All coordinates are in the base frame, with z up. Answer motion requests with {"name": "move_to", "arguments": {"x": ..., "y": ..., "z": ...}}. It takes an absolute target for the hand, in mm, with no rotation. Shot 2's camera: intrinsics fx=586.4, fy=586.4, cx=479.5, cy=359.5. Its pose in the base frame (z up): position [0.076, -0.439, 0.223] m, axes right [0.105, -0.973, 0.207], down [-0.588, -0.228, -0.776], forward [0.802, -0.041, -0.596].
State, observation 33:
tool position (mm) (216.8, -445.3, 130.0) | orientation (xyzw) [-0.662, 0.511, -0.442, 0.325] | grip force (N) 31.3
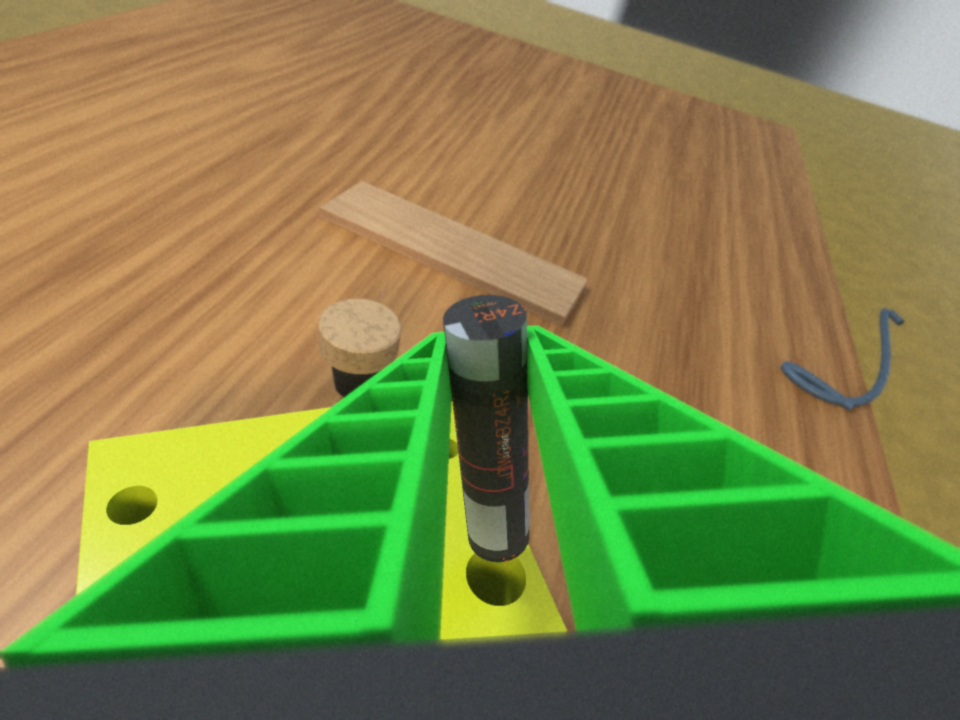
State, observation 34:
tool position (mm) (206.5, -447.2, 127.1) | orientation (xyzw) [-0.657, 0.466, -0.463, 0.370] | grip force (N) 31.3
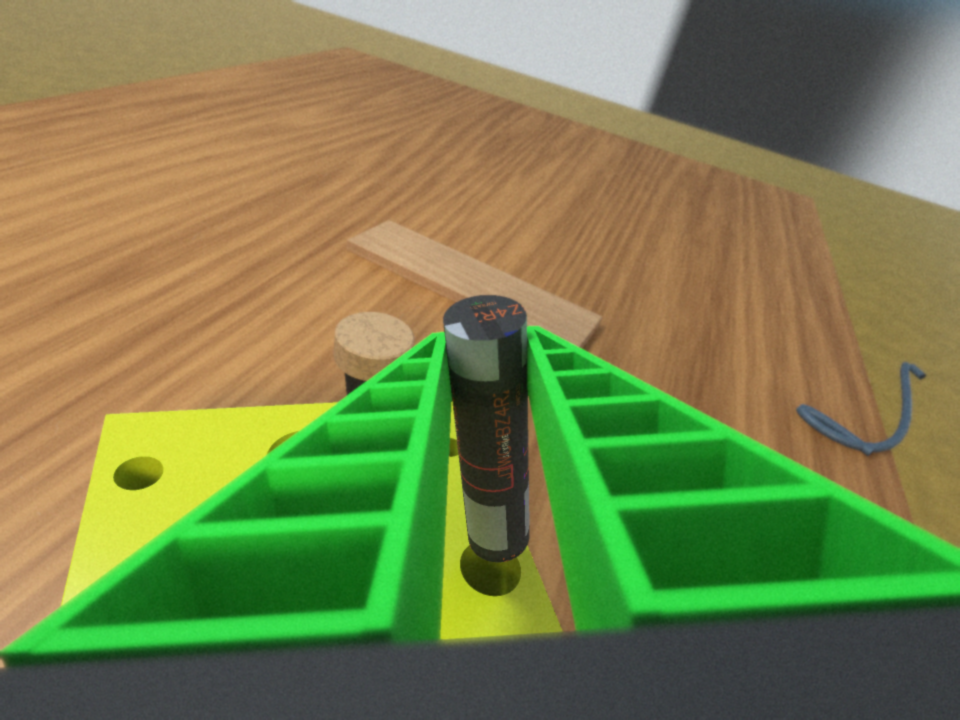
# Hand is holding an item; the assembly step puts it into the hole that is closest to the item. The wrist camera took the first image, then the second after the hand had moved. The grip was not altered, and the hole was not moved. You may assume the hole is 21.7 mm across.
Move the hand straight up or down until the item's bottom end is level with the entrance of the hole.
{"name": "move_to", "arguments": {"x": 206.5, "y": -447.2, "z": 114.5}}
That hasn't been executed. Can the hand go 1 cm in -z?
{"name": "move_to", "arguments": {"x": 206.5, "y": -447.2, "z": 117.1}}
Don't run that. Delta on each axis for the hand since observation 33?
(-10.3, -1.9, -2.9)
